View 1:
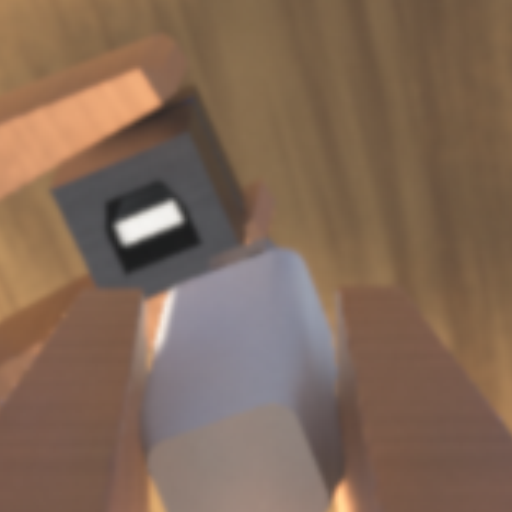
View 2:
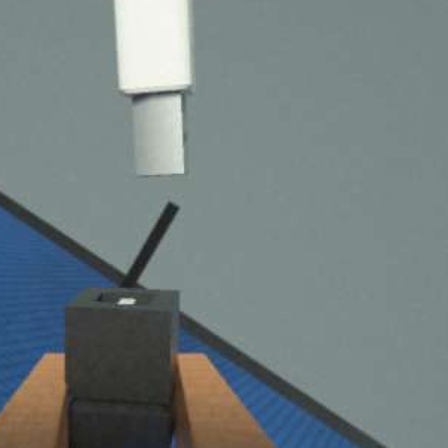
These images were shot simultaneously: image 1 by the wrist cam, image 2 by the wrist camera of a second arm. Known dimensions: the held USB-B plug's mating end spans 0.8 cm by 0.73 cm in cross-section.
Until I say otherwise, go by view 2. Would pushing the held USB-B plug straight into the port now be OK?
No. Swing the held USB-B plug's tail end 4° to the right, pivoting on its tip. Shift the held USB-B plug 5.1 mm to the left and 9.2 mm toward the viewer. Then push it straight in.
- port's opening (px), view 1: (148, 225)
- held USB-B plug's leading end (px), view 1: (252, 282)
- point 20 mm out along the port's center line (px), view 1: (135, 293)
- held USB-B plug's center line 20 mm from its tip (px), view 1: (247, 351)
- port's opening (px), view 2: (125, 297)
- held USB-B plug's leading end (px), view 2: (162, 175)
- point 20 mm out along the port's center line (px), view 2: (127, 158)
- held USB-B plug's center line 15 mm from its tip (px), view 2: (157, 73)
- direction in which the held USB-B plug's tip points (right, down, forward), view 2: [0.06, 0.98, 0.19]
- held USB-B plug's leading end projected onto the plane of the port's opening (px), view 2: (159, 287)
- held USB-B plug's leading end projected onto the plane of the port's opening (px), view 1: (251, 224)
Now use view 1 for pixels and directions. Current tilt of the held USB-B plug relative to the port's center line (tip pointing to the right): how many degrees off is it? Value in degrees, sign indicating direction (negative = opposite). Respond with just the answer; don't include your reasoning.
+2
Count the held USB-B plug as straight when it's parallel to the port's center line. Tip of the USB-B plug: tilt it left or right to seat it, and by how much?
Left by 2°
